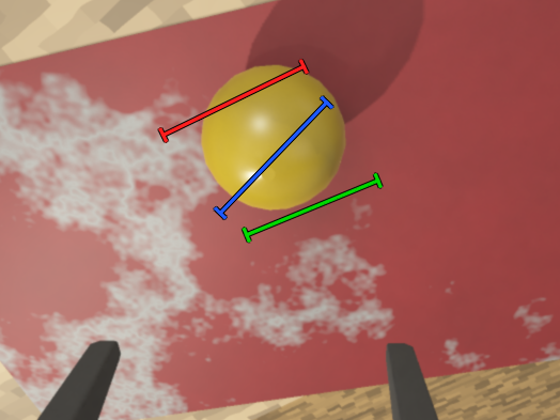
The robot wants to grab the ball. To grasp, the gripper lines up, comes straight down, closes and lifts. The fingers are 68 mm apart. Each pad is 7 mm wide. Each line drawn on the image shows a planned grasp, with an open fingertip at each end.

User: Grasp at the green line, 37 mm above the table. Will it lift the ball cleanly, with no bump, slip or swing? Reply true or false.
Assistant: false
